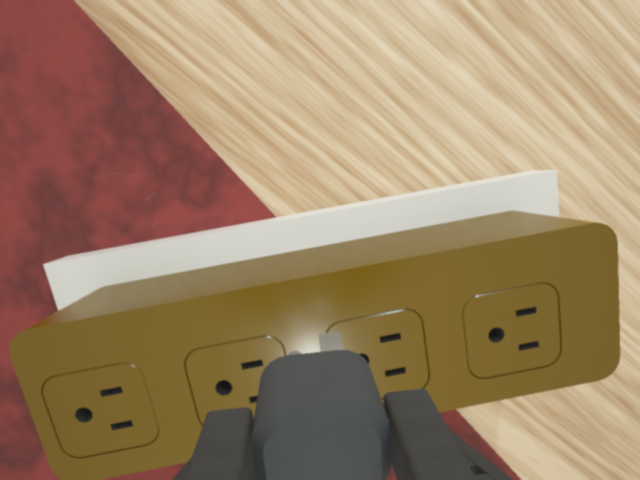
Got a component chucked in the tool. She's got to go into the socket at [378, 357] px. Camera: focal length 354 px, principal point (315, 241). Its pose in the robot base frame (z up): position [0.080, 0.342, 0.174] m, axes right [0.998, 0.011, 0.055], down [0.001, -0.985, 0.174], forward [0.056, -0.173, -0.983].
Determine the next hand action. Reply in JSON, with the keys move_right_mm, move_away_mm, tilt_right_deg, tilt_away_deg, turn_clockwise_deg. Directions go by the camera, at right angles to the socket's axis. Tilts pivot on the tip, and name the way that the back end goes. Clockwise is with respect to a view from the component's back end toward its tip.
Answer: {"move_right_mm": 19.7, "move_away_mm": 12.4, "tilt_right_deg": 1, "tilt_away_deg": -3, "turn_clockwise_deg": -5}

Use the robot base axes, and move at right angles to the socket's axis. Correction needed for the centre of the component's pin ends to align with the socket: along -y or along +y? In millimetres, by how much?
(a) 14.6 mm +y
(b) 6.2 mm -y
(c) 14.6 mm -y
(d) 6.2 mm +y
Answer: b

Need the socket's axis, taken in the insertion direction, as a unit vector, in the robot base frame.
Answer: [0.00, 0.00, -1.00]

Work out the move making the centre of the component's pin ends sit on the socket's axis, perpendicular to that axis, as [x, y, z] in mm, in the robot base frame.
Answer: [22.4, -6.2, 0.0]
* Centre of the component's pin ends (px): (313, 354)
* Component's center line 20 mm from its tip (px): (317, 397)
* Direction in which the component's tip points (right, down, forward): [-0.05, -0.23, 0.97]
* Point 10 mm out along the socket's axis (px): (385, 373)

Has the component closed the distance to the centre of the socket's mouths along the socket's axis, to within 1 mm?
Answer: No
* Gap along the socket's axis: 8.8 mm
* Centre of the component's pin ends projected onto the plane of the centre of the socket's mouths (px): (312, 341)
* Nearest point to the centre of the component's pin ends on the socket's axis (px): (384, 371)
